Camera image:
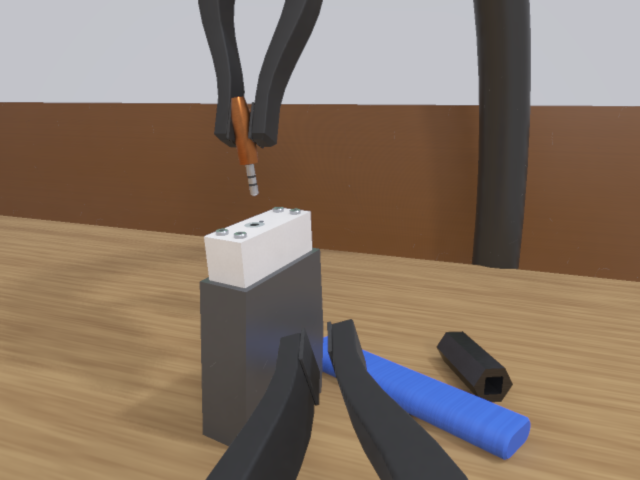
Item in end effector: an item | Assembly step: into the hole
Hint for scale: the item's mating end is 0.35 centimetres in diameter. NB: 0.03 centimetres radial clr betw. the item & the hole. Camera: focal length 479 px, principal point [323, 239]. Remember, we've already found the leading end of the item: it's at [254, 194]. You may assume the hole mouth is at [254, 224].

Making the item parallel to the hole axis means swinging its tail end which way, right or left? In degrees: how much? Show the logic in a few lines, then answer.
Leading end at [254, 194]
30 mm back along its center line: [242, 125]
If it were straight, that would be at [248, 124]
The difference has a component of 6.1 px left
At about 2.41 px/mm, that's 6.1 / 2.41 = 2.5 mm
Its tail end leans asin(2.5 / 30) = 5° that way, so its leading end points right
=> Right, 5°
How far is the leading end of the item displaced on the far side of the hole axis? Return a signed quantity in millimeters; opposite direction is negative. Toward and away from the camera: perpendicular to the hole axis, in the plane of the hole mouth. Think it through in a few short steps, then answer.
Leading end at [254, 194], hole at [254, 224]
Gap along the axis ≈ 11.1 mm
Pushed straight in, it lands at [256, 219]
Its miss has a component of 5.3 px farther from the camera
Scale that way ≈ 0.62 px/mm
Offset = 5.3 / 0.62 = 8.5 mm
=> 8.5
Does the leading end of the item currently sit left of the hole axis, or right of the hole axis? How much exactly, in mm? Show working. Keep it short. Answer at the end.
Leading end at [254, 194], hole at [254, 224]
Gap along the axis ≈ 11.1 mm
Pushed straight in, it lands at [256, 219]
Its miss has a component of 2.7 px right
Scale that way ≈ 2.31 px/mm
Offset = 2.7 / 2.31 = 1.2 mm
=> Right, 1.2 mm
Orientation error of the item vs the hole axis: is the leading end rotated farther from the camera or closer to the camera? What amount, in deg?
Closer, 1°
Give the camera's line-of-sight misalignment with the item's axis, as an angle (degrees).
79°
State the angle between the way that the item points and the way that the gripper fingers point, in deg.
26°
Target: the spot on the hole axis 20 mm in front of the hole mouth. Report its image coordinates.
[250, 178]
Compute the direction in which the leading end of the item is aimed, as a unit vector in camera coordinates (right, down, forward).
[0.13, 0.95, 0.30]
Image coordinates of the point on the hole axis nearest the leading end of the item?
[252, 199]
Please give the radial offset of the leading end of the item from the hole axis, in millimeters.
8.7 mm
